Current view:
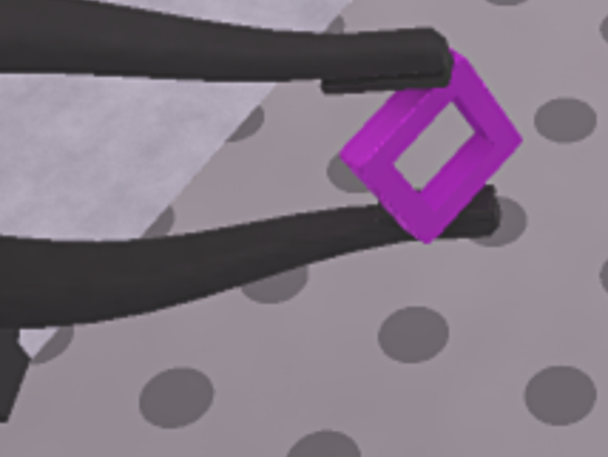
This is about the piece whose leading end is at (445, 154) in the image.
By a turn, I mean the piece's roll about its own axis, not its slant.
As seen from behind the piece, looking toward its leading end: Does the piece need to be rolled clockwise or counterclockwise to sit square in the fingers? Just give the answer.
counterclockwise

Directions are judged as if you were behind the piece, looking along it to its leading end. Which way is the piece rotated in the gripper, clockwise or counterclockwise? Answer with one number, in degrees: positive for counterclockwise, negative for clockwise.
-14.7

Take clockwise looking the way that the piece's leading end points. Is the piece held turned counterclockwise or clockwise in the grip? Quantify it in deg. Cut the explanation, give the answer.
14.7 degrees clockwise

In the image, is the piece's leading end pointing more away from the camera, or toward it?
toward
